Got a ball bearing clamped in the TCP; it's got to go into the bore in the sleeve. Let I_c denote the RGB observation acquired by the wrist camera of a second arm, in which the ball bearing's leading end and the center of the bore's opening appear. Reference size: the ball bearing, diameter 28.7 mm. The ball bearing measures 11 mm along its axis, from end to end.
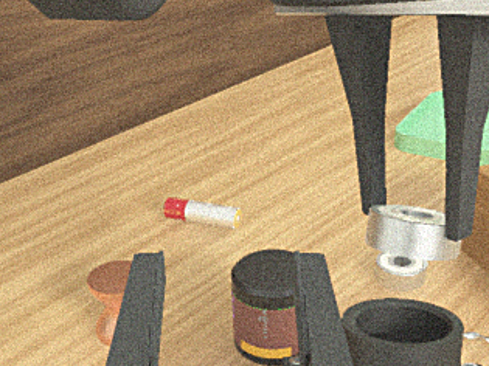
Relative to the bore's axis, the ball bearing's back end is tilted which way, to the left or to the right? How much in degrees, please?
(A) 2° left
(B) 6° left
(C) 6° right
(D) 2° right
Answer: C
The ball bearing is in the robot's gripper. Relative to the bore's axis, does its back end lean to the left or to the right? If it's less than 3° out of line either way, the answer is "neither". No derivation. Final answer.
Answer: right
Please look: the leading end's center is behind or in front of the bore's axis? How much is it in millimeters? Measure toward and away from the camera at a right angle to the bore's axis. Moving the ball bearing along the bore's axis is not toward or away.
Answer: behind, 1.6 mm
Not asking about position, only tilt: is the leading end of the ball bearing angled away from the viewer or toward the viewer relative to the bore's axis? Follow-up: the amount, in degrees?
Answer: toward, 6°
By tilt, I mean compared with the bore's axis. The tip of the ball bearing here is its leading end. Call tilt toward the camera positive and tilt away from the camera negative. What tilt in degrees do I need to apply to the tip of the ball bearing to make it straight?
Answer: -6°
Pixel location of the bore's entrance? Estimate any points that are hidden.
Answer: (401, 321)
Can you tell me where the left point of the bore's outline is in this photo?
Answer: (355, 317)
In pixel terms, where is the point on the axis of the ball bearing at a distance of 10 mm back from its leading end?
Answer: (416, 216)
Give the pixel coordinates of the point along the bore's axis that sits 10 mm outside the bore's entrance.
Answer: (403, 292)
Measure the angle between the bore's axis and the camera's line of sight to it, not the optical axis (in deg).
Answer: 66°
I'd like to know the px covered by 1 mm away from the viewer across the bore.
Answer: 1.3
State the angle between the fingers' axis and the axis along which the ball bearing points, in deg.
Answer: 14°
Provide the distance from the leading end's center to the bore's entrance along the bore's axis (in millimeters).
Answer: 24.5 mm
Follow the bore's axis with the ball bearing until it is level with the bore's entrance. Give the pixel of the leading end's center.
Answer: (405, 319)
